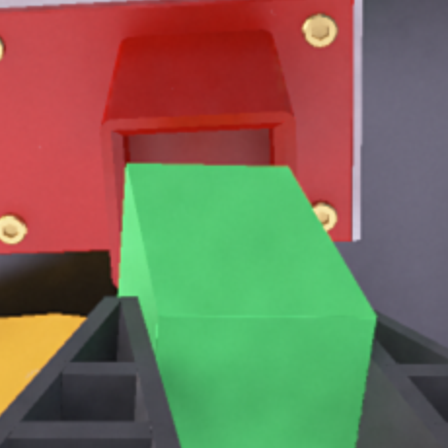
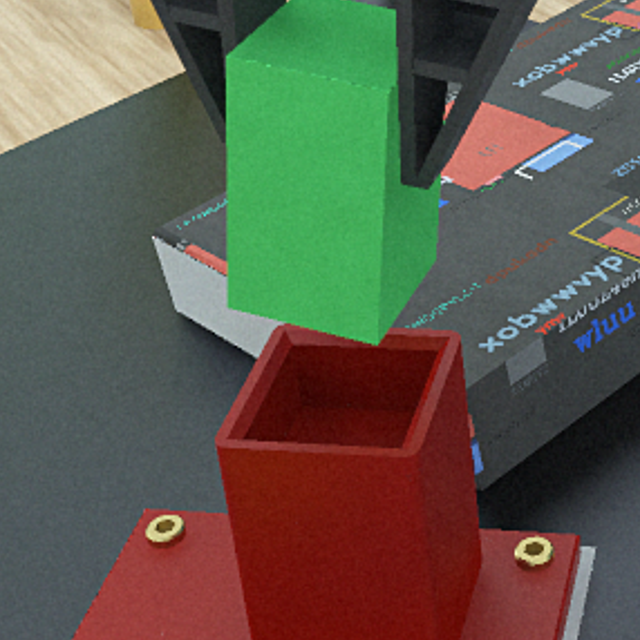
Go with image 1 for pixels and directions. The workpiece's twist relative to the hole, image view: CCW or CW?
CW

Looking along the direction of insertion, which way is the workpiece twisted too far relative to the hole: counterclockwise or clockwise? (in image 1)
clockwise

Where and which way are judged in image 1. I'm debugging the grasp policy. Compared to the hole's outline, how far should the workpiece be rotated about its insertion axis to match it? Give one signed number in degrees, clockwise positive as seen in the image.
-7.5°

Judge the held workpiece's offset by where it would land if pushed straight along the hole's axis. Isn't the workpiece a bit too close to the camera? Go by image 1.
Yes

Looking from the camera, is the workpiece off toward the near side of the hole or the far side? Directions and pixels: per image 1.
Near side

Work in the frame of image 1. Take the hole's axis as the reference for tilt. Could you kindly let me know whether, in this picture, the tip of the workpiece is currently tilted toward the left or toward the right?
The tip is tilted toward the left.
